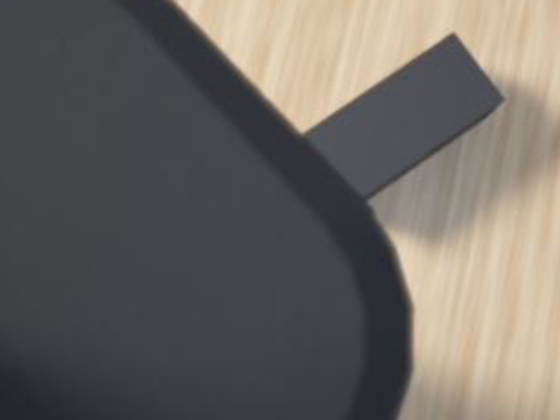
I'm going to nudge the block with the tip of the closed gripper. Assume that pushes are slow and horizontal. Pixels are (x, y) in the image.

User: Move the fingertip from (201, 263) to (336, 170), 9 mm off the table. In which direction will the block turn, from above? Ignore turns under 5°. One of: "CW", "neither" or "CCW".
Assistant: neither

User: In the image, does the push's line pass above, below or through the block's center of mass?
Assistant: Through it

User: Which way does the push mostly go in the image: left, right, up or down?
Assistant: right
